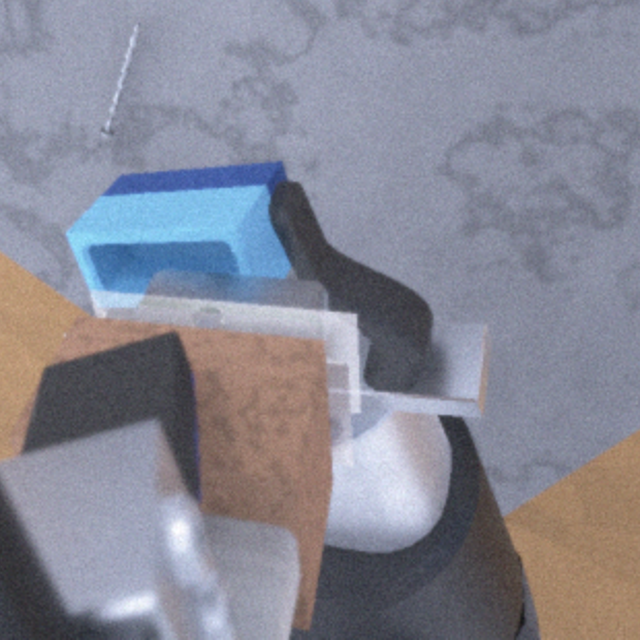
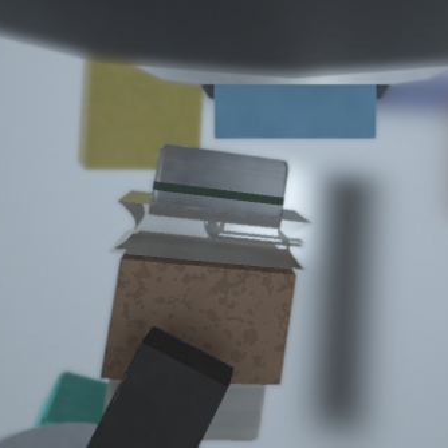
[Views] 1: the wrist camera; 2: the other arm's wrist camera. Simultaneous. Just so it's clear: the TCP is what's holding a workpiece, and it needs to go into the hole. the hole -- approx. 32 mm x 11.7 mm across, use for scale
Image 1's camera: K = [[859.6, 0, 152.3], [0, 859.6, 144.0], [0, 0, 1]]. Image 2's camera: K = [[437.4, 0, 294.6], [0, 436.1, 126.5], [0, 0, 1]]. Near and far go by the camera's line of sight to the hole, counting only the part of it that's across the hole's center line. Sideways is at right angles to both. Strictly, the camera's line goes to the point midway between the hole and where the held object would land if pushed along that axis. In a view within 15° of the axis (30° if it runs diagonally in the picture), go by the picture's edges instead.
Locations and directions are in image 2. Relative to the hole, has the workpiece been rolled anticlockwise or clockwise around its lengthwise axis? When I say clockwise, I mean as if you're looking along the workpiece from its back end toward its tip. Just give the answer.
clockwise
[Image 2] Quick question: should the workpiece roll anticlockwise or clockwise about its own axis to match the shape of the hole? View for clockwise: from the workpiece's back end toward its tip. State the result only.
anticlockwise
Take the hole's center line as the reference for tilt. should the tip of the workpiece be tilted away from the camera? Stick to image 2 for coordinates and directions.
no
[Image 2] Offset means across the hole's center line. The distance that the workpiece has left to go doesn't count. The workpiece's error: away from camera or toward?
Toward the camera.
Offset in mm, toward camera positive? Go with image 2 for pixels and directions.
2.3 mm
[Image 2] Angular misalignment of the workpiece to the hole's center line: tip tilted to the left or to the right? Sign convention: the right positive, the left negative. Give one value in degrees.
9
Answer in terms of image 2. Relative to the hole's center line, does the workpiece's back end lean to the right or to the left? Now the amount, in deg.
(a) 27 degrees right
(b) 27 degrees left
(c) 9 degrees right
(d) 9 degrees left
d
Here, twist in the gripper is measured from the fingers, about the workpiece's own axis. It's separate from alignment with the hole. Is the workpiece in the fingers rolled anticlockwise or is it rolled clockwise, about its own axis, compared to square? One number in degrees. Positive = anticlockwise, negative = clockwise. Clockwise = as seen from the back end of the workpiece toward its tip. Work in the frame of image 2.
-12
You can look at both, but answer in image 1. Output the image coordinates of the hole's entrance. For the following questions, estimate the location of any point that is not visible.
(161, 271)
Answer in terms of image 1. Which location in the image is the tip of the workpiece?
(240, 298)
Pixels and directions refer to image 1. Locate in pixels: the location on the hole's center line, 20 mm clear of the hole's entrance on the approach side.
(109, 339)
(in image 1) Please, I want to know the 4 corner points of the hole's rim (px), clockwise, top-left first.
(82, 247), (226, 242), (245, 297), (103, 296)
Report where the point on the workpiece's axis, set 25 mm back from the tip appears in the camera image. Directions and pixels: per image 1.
(204, 402)
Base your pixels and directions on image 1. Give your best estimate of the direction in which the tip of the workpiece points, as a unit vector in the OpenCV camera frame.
[0.30, -0.48, 0.82]
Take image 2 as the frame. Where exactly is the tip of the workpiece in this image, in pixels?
(226, 152)
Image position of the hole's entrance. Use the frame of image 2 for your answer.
(295, 138)
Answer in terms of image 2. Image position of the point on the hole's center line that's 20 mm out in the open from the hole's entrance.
(295, 216)
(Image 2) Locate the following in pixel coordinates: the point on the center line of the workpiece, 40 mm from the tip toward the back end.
(200, 315)
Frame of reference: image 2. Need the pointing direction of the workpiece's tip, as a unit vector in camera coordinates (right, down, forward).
[0.15, -0.99, 0.06]
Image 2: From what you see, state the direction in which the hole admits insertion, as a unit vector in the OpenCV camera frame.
[0.00, -1.00, 0.02]
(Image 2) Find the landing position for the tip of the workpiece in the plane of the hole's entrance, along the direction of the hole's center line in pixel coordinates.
(226, 138)
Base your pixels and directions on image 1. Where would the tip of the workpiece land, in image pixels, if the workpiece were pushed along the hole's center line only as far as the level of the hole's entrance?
(247, 287)
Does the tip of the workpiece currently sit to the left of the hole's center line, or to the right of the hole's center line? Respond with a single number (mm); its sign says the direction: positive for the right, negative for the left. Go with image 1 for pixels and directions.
14.6
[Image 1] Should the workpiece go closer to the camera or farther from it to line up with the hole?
Farther
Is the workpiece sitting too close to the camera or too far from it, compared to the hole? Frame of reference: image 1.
Too close
